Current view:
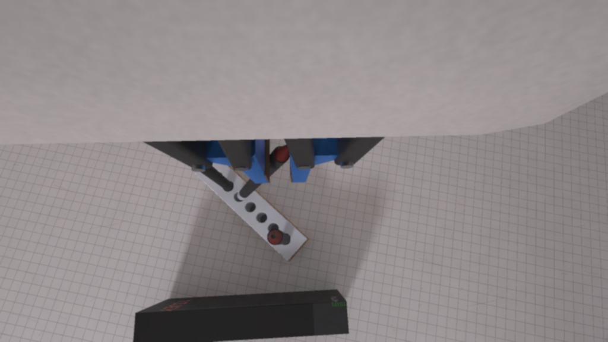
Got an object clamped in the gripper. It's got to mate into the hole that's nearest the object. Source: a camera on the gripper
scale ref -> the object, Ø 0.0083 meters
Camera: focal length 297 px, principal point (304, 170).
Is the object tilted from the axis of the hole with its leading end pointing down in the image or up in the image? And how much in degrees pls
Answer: 0°

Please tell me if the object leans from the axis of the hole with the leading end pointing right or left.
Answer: left

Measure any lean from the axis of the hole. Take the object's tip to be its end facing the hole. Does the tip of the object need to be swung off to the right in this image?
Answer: Yes.

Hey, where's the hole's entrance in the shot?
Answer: (239, 196)

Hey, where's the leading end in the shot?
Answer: (241, 195)

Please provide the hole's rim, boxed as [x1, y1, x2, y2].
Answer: [234, 191, 244, 201]

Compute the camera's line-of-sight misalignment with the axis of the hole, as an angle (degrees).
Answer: 14°

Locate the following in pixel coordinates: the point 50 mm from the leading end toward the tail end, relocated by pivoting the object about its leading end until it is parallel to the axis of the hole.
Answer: (228, 184)

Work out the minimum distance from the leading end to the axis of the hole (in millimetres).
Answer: 2.7 mm
